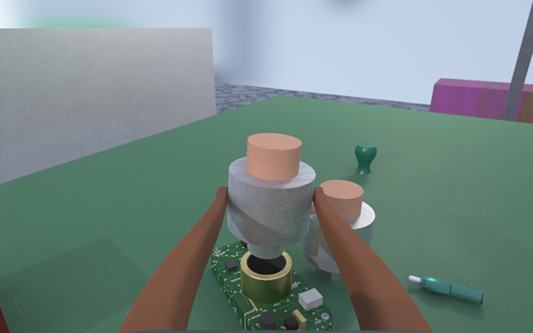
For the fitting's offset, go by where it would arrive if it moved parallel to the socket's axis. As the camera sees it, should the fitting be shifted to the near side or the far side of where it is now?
the far side
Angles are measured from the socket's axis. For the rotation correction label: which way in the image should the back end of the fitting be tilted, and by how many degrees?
Left, 4°
